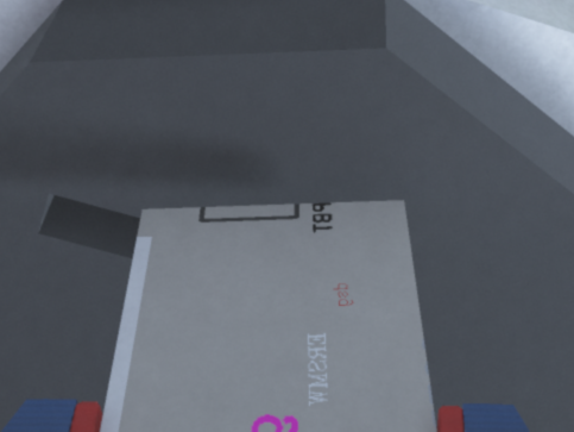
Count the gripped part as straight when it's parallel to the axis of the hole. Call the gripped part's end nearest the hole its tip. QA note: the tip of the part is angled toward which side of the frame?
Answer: Left

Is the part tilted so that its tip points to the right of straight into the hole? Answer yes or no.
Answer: no

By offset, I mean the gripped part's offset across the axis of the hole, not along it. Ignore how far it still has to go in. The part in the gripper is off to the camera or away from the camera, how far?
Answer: To the camera, 14 mm.

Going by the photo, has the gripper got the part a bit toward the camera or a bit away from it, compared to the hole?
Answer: A bit toward the camera, 14 mm.

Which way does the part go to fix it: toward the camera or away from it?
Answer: Away from the camera, 14 mm.

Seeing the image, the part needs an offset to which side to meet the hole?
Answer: The left

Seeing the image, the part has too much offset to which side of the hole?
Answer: The right

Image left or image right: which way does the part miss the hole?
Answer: Image right

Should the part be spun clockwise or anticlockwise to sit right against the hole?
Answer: clockwise

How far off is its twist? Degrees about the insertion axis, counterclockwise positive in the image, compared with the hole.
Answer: +19

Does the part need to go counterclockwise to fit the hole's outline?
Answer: No
